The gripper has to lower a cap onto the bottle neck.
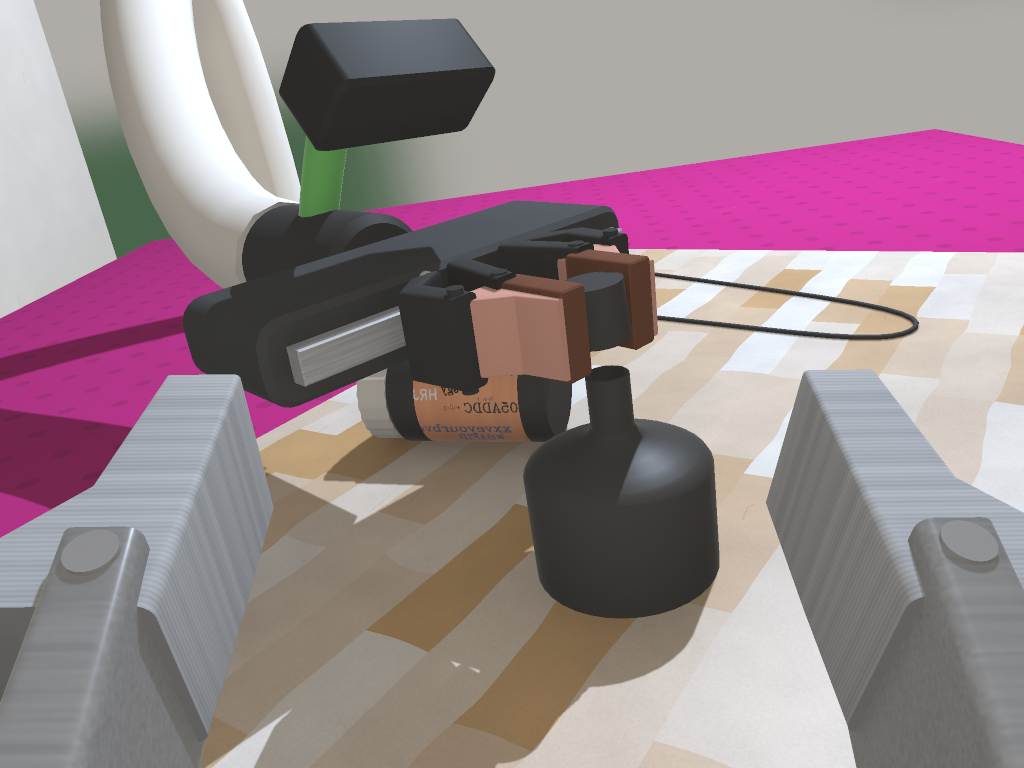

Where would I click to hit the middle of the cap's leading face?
(599, 339)

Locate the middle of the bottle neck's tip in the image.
(607, 373)

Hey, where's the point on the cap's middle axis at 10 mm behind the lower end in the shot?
(593, 303)

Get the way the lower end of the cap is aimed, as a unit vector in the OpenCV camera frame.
[0.20, 0.91, 0.37]

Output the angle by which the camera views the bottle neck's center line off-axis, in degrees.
68.4

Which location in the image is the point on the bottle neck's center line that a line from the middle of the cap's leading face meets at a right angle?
(603, 342)

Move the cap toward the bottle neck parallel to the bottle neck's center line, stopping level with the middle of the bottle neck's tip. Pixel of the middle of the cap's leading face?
(603, 370)

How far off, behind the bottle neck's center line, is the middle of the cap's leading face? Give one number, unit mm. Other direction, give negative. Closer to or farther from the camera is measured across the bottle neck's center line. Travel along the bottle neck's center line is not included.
2.5

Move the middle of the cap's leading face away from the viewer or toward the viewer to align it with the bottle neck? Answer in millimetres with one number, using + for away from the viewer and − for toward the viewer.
-2.5
